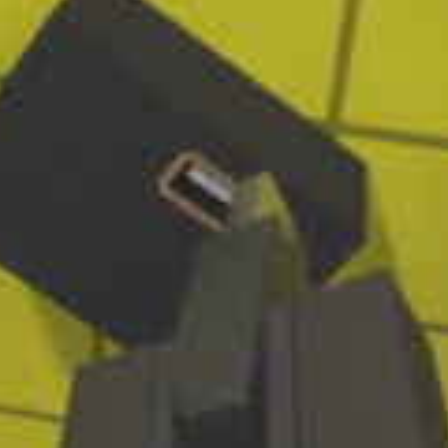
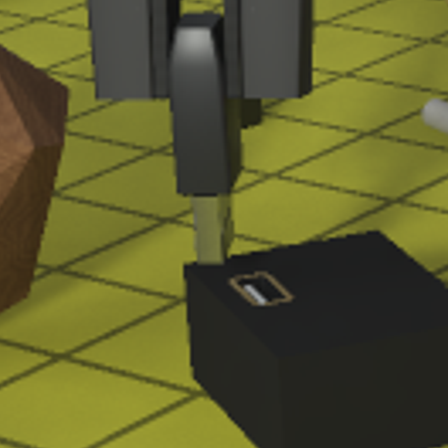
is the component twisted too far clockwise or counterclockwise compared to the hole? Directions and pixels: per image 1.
clockwise
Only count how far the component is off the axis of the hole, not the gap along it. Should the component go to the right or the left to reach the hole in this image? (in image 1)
The left
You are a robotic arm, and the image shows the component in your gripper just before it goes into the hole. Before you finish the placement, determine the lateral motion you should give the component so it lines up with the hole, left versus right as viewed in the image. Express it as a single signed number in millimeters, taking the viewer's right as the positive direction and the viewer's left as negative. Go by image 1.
-6.9 mm
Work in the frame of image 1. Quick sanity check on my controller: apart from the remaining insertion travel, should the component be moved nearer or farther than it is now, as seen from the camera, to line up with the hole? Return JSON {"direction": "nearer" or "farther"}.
{"direction": "farther"}
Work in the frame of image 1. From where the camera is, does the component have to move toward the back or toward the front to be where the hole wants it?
back
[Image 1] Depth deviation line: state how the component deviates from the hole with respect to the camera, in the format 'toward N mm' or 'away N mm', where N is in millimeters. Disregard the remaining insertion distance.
toward 2.9 mm
